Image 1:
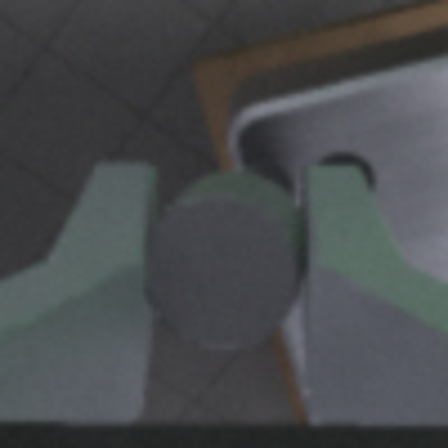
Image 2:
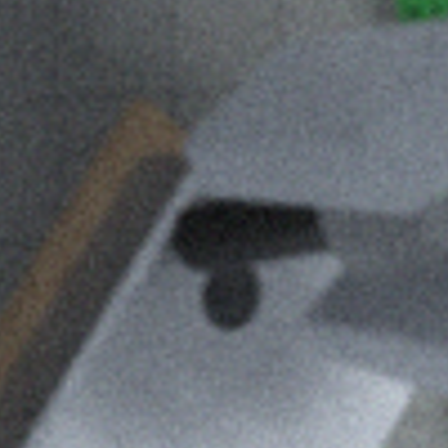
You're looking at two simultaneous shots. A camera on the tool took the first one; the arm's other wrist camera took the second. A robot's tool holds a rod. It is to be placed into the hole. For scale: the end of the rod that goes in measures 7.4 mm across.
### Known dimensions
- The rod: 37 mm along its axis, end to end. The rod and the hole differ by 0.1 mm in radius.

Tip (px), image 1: [264, 194]
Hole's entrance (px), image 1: [341, 183]
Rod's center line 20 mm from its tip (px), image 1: [243, 231]
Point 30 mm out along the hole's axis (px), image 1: [363, 304]
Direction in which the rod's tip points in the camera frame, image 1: [0.12, -0.22, 0.97]
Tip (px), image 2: [200, 237]
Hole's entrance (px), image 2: [232, 295]
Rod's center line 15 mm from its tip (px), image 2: [297, 218]
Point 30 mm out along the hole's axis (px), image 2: [419, 347]
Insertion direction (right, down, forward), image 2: [-0.58, -0.14, 0.80]
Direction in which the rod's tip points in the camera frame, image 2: [-0.64, 0.10, 0.76]
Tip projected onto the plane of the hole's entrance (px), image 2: [185, 233]
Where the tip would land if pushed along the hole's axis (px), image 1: [263, 184]
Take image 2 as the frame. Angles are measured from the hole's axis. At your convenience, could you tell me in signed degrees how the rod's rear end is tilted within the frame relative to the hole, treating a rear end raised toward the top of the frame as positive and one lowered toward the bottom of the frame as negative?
+14°
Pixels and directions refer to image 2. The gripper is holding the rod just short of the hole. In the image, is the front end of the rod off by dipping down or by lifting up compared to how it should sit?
down
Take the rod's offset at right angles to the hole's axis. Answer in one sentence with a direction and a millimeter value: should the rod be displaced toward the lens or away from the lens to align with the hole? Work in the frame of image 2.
It should be displaced 7.5 mm away from the lens.
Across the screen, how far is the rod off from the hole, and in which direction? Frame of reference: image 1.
8.9 mm to the left
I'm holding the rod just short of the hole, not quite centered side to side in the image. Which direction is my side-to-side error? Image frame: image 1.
Leftward.
